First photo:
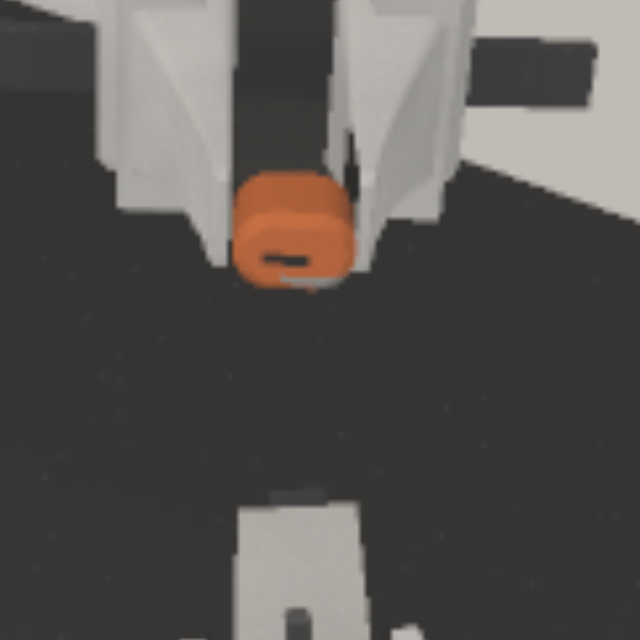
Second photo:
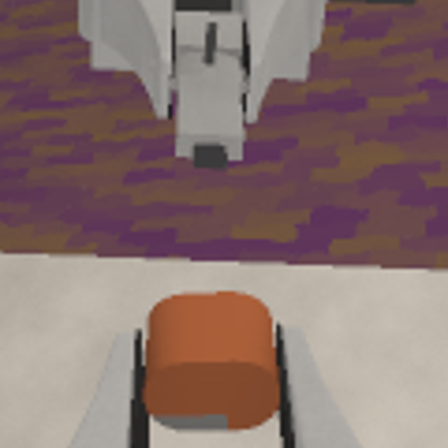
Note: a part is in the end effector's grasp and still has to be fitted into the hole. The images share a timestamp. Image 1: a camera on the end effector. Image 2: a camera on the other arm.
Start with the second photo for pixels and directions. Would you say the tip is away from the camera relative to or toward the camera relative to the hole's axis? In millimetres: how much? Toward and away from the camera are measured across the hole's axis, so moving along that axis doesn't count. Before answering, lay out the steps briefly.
The second photo: tip at (210, 166), hole at (218, 320)
The first photo: tip at (297, 494), hole at (285, 260)
Let g be the gap along the axis, d the offset away from the second photo's camera, and s the offset to the right in the second photo
s ≈ -0.4 mm
In the second photo it looks 30.3 mm out along the axis: 0.67 g - 0.74 d = 30.3
In the first photo it looks 28.5 mm out along the axis: 0.47 g + 0.88 d - 0.08 s = 28.5
Solving: g = 50.9 mm, d = 5.2 mm
So: Away, 5.2 mm

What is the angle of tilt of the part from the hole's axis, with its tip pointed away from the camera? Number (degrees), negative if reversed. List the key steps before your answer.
Tip at (210, 166)
50 mm back along its center line: (207, 47)
If it were straight, that would be at (205, 53)
The difference has a component of 6.6 px toward the camera
At about 3.59 px/mm, that's 6.6 / 3.59 = 1.8 mm
Its rear end leans asin(1.8 / 50) = 2° that way, so its tip points away from the camera
So: 2

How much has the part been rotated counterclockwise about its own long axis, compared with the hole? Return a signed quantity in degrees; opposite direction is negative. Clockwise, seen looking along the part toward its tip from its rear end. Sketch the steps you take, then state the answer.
Across its tip, its midline runs from (193, 164) to (227, 167)
Matched to the hole, that would run from (193, 166) to (227, 165)
So it's rolled about 7° counterclockwise
So: 7
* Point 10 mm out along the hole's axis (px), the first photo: (287, 292)
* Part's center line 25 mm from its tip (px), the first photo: (302, 634)
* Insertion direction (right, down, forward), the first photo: [0.03, -0.44, 0.90]
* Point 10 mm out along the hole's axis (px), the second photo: (216, 278)
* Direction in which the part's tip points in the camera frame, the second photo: [-0.04, 0.47, -0.88]
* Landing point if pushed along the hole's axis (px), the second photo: (217, 346)
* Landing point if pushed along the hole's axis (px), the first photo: (286, 290)
